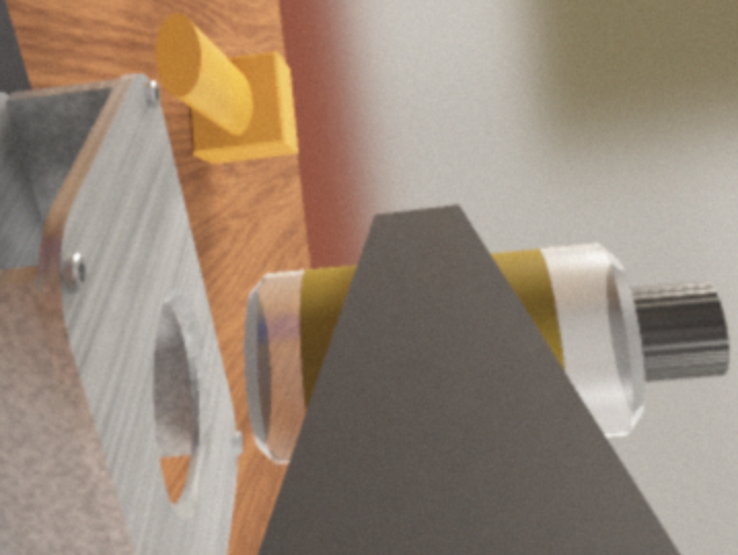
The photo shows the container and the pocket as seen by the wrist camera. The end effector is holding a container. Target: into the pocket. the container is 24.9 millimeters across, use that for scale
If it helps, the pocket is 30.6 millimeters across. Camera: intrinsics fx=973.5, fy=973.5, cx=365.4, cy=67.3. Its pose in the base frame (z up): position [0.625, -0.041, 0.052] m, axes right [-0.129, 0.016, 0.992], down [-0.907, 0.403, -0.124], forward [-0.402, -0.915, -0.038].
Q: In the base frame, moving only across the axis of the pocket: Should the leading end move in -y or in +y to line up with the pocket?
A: -y

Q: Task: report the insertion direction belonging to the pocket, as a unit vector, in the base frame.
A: [0.00, 0.00, -1.00]

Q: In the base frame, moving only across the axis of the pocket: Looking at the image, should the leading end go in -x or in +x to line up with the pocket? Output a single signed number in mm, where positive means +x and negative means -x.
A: -16.4

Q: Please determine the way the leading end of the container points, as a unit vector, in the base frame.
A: [0.02, -0.01, -1.00]

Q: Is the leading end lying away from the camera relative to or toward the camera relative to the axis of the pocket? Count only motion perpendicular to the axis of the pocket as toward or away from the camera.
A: Toward

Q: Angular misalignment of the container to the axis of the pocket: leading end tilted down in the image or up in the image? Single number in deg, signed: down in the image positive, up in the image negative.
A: -1

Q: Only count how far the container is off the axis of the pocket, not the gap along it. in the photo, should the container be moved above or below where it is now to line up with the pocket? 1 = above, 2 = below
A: 2

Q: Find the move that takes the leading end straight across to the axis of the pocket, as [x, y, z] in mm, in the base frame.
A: [-16.4, -14.1, 0.0]

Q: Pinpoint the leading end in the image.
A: x=258, y=367

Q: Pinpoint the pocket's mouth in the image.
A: x=184, y=399

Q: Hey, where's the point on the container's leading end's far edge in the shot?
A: x=270, y=366

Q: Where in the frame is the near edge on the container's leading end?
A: x=244, y=368

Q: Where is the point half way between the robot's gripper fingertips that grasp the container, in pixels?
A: x=430, y=318

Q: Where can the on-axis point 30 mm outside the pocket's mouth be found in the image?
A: x=373, y=377

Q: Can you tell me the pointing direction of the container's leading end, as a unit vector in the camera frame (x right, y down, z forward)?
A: [-0.99, 0.10, 0.04]

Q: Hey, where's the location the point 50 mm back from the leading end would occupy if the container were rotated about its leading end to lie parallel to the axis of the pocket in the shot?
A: x=624, y=325

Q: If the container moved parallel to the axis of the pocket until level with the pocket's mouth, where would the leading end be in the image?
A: x=144, y=380
